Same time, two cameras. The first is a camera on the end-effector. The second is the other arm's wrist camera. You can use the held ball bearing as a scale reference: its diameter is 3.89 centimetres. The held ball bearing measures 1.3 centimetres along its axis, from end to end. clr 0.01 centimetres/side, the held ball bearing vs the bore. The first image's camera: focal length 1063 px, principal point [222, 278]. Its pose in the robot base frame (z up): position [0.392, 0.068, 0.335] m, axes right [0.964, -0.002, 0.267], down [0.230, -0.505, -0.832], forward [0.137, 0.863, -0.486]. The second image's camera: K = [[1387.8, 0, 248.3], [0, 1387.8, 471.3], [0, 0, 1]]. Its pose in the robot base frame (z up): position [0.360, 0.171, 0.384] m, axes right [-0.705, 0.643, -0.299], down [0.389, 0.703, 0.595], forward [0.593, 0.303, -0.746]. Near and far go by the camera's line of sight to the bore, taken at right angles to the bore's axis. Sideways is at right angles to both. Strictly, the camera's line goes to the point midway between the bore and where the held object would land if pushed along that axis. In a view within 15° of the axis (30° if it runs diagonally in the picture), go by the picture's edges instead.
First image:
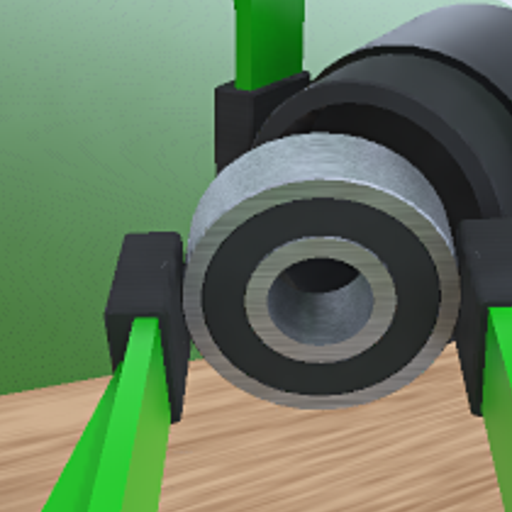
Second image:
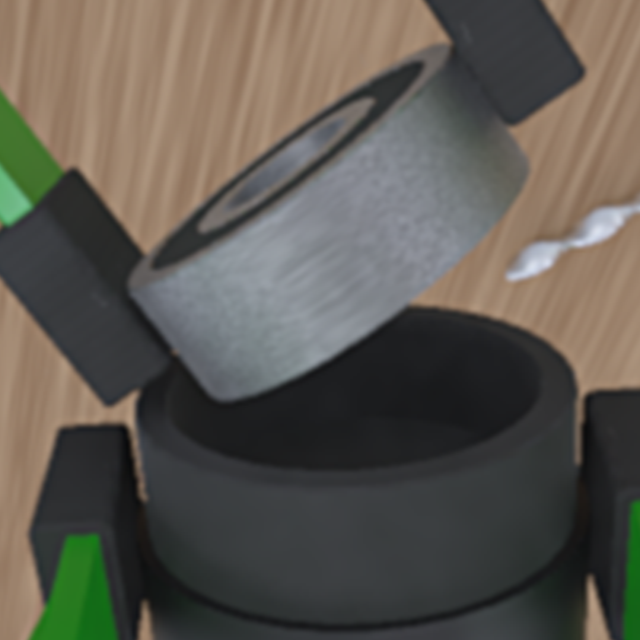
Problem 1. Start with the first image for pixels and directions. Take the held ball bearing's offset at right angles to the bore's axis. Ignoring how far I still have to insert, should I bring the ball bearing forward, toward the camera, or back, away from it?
I should bring it forward.
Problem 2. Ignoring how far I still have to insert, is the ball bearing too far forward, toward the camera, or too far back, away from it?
It's too far back.
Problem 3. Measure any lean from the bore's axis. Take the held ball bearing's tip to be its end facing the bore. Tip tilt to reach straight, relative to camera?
20° toward the camera.
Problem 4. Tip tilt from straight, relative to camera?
20° away from the camera.
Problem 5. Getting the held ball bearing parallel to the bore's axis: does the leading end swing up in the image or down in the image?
Down
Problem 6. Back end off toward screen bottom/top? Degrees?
Toward screen bottom, 25°
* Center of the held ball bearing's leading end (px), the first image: [318, 252]
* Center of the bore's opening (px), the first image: [365, 224]
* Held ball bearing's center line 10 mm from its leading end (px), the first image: [319, 289]
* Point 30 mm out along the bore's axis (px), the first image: [260, 307]
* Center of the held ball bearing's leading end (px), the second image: [362, 274]
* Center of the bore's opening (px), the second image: [351, 382]
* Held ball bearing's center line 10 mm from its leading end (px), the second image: [304, 193]
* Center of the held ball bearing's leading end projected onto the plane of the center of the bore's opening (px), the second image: [368, 381]
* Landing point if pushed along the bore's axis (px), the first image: [356, 222]
